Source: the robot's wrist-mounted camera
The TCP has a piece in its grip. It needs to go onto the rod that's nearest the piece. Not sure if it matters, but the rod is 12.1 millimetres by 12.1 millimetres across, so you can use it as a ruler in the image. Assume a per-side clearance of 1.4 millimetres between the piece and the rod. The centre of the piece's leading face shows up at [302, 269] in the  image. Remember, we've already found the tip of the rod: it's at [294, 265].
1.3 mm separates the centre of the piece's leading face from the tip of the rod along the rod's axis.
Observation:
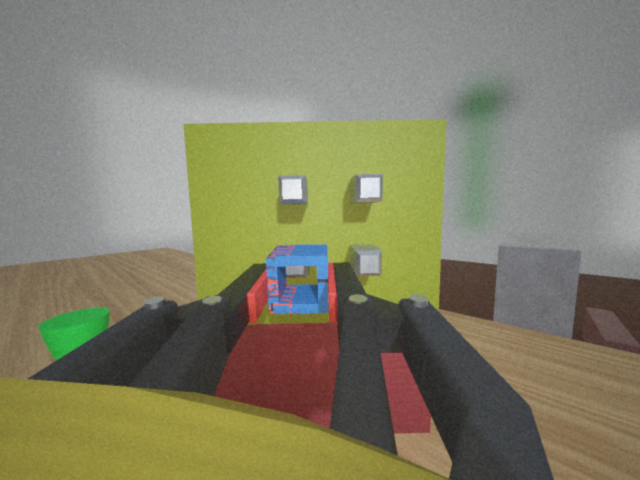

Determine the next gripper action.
Tilt the piece's rear end 4.4° up in the image, pivoting on its leading end. Move the piece 3.8 mm left and 1.1 mm up in the image. Then guide it straight on.
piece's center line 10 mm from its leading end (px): [300, 276]
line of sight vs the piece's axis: 18.9°
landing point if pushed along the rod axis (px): [302, 268]
